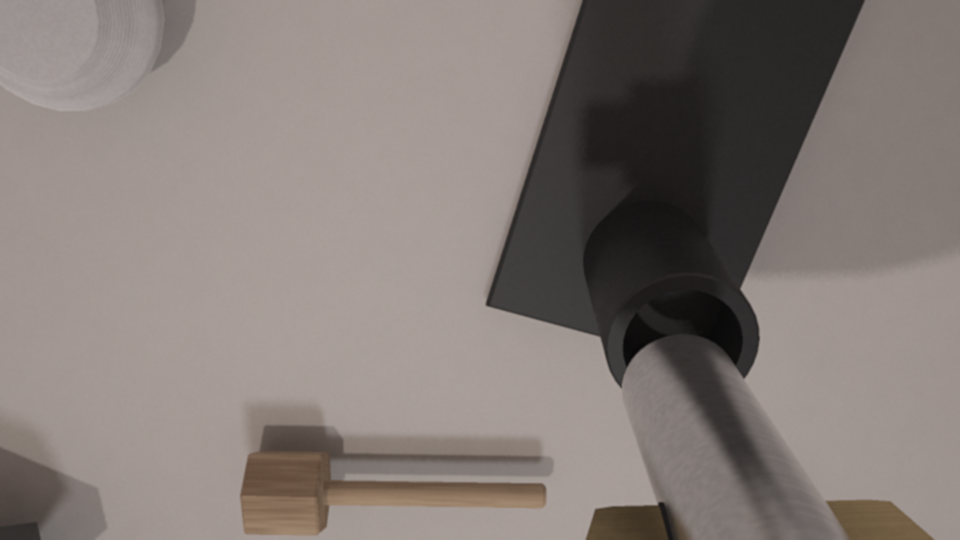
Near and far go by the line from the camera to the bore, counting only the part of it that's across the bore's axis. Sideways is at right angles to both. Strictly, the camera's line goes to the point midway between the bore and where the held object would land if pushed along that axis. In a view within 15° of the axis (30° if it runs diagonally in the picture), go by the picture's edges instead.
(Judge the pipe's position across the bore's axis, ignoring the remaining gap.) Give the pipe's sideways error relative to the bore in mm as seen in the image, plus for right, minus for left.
-3 mm
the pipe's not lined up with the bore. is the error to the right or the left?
to the left
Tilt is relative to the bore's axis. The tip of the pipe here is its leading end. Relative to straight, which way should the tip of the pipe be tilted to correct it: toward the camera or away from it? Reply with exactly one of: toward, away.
toward
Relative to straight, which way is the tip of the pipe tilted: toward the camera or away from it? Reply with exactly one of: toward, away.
away
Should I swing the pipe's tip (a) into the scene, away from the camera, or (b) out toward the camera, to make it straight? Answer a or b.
b
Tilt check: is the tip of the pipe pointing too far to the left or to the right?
left
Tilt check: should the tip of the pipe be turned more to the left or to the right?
right
